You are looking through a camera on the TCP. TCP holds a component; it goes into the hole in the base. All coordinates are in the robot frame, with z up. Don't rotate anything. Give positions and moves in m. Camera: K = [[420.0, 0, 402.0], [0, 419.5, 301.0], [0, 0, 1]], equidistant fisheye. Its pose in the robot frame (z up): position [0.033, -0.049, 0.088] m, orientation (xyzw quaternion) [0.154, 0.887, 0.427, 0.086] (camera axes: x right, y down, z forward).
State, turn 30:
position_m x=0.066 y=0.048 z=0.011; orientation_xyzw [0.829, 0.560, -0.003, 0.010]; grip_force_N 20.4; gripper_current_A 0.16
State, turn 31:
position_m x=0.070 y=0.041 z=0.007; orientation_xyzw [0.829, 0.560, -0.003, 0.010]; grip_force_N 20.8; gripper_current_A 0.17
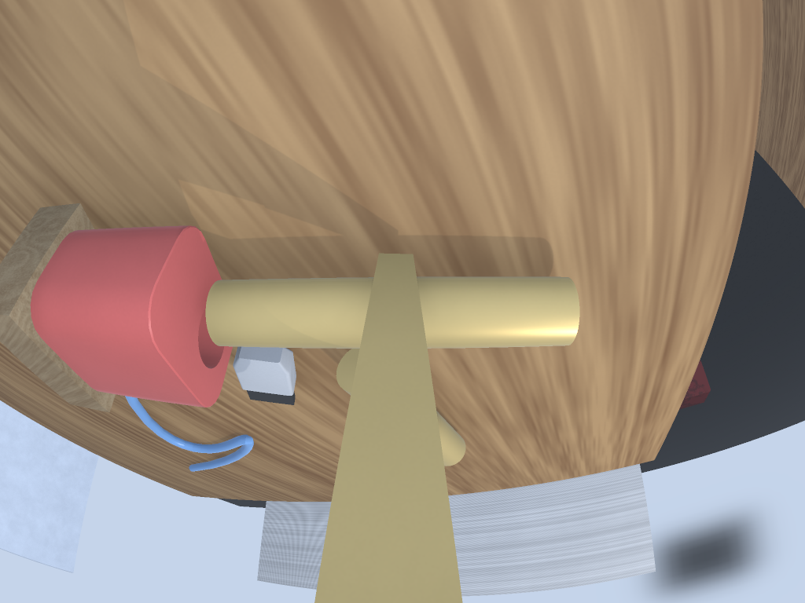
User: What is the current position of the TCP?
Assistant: x=0.070 y=0.041 z=0.007

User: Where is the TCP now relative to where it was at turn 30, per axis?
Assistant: x=0.004 y=-0.007 z=-0.004
